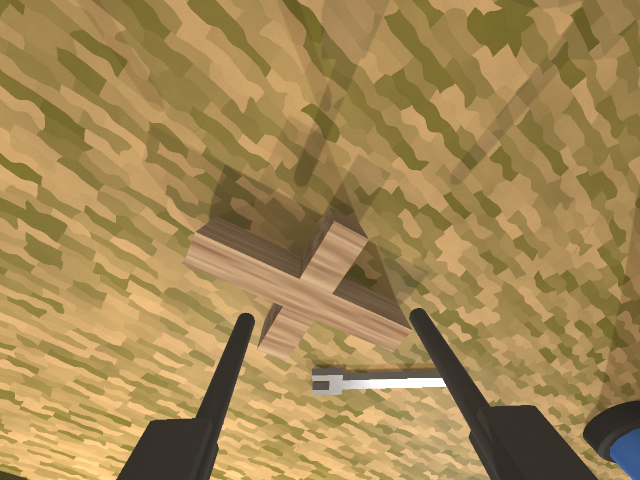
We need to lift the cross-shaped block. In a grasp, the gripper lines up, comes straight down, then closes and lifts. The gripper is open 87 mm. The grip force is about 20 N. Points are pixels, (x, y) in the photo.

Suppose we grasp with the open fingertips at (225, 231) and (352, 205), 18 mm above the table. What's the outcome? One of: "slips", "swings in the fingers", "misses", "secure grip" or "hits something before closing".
hits something before closing
